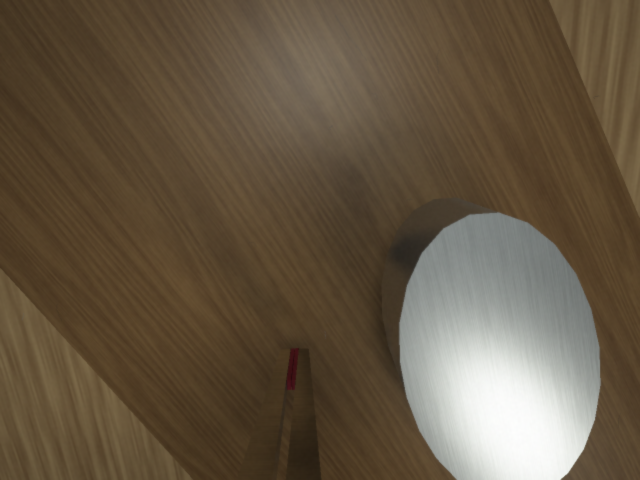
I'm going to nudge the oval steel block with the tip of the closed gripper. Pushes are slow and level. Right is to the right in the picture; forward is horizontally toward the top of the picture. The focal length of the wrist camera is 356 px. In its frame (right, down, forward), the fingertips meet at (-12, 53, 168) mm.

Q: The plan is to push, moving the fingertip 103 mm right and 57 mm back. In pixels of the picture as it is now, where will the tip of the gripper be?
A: (498, 449)

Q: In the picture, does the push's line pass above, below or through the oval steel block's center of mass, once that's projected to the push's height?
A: Below it

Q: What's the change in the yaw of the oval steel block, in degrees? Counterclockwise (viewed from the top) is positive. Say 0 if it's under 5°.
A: 17
